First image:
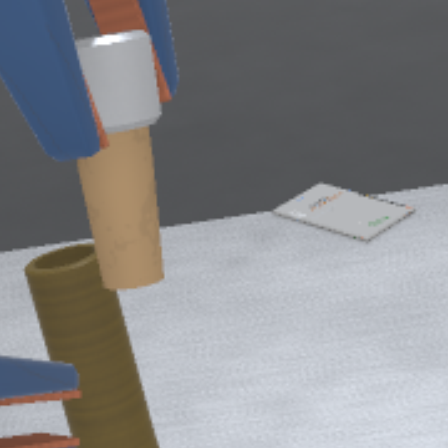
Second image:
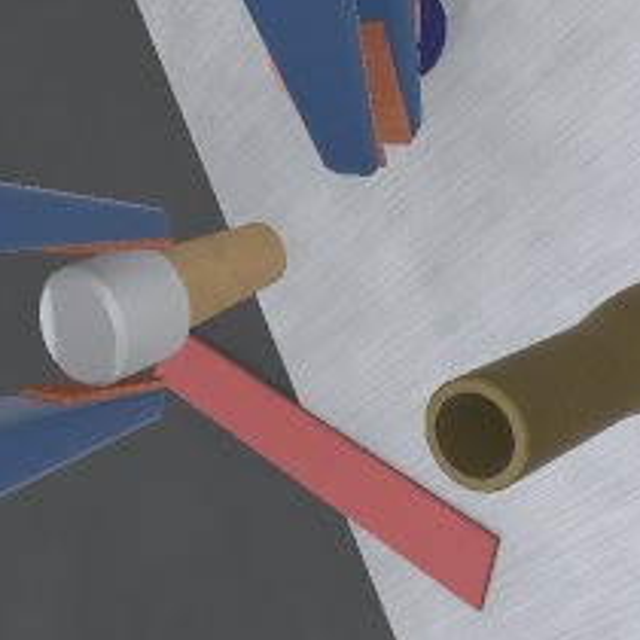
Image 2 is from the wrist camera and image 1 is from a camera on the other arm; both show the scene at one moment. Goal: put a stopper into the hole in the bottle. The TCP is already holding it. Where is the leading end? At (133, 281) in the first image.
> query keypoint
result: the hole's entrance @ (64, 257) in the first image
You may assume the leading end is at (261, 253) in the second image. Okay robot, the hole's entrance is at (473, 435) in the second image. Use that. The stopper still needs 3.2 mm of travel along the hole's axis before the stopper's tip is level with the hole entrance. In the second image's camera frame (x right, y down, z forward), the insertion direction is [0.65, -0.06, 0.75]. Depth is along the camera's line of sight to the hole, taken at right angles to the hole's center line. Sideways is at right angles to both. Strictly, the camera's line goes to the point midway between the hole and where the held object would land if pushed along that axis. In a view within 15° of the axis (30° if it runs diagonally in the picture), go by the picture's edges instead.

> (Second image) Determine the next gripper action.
Swing the stopper's tail end 5° toward the top of the picture and 5° nearer to the camera, pivoting on its leading end. Move the stopper 32.2 mm toward the bottom of the picture and 20.1 mm nearer to the camera. Then push it straight in.
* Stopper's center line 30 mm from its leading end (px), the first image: (102, 81)
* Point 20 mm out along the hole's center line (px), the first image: (34, 150)
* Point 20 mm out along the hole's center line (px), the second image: (392, 477)
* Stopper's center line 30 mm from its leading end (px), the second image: (113, 314)
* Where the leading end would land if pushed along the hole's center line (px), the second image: (274, 249)
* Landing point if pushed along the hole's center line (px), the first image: (139, 301)
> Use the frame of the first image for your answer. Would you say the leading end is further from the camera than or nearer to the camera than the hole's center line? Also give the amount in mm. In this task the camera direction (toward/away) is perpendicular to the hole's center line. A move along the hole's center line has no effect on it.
Nearer, 36.7 mm
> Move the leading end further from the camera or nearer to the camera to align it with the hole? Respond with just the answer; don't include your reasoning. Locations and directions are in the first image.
Further
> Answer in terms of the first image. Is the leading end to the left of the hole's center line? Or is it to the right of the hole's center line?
Right
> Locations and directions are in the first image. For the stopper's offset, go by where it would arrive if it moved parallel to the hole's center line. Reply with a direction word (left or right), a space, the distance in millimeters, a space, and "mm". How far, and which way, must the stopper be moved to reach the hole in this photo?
left 9.9 mm
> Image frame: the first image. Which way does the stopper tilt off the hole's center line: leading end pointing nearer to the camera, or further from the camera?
Nearer
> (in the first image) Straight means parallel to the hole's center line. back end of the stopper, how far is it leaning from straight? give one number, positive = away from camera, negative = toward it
+4°
